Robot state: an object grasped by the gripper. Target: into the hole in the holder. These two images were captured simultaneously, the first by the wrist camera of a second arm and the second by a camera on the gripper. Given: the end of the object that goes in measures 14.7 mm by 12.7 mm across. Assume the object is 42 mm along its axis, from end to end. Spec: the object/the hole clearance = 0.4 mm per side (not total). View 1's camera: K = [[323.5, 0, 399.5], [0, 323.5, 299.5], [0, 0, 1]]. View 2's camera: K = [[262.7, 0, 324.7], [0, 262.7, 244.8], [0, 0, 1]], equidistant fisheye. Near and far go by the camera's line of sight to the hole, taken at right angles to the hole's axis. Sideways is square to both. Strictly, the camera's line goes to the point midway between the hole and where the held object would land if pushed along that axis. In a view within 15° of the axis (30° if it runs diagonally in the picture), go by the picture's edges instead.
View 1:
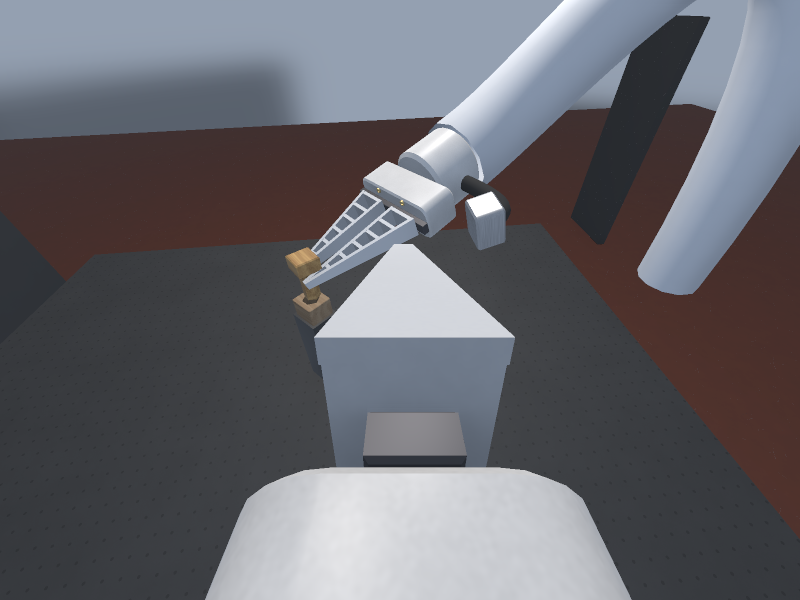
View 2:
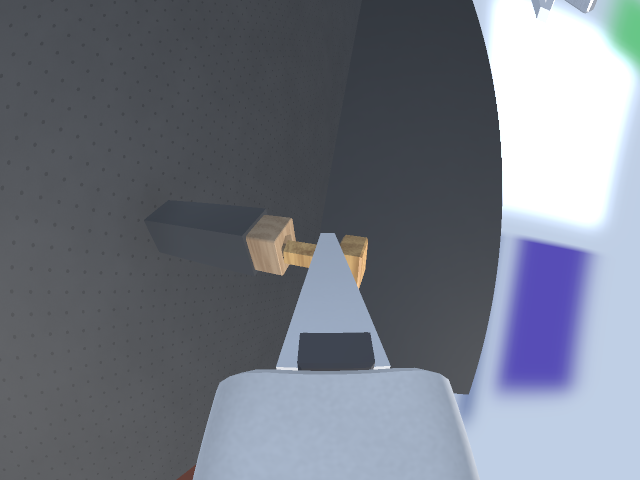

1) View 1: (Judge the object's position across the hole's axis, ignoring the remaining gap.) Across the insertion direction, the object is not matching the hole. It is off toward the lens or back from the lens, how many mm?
Back from the lens, 2.1 mm.
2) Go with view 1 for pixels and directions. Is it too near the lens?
No
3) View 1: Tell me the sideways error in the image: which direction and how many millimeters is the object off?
Right, 2.5 mm
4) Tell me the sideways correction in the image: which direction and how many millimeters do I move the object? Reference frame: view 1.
Left, 2.5 mm
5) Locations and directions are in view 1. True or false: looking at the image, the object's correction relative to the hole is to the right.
False
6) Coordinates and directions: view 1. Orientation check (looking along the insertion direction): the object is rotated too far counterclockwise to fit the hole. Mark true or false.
False
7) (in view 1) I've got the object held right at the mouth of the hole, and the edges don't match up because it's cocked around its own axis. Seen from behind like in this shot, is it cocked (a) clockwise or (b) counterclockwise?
a
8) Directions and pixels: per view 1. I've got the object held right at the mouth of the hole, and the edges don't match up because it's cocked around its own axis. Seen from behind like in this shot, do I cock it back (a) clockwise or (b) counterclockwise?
b
